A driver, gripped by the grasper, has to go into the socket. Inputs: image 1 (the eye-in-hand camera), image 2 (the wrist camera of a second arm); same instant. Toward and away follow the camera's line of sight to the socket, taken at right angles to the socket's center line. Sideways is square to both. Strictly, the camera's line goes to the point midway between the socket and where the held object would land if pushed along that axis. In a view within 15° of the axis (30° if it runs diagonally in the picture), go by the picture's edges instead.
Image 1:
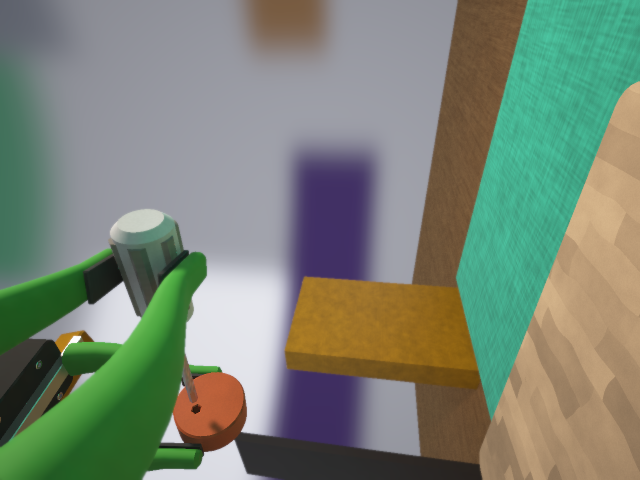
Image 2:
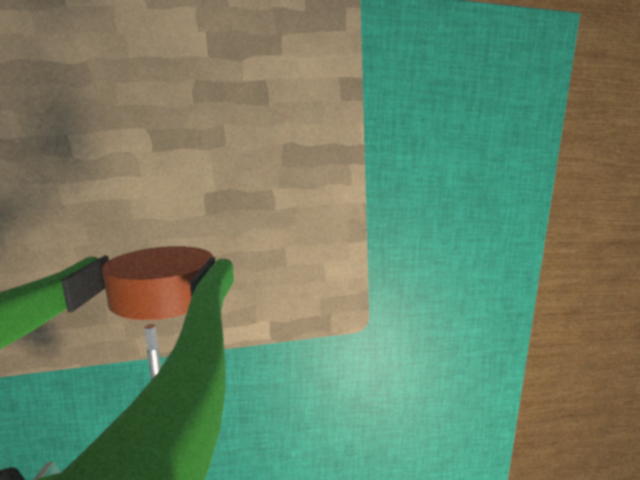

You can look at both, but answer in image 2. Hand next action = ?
It's lined up and straight, so slide it straight in.
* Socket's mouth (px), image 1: [196, 409]
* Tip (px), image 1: [193, 399]
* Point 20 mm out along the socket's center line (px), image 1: [190, 389]
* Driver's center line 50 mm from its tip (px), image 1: [176, 341]
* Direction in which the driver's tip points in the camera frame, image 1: [-0.05, 0.81, 0.58]
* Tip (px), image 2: [150, 325]
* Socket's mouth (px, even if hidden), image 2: [146, 304]
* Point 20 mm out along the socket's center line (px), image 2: [152, 348]
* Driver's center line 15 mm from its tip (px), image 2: [154, 358]
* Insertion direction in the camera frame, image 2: [0.02, -0.96, -0.27]
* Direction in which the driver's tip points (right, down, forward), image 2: [0.02, -0.96, -0.28]
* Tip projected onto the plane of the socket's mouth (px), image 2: [147, 303]
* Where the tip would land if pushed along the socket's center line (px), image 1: [196, 409]
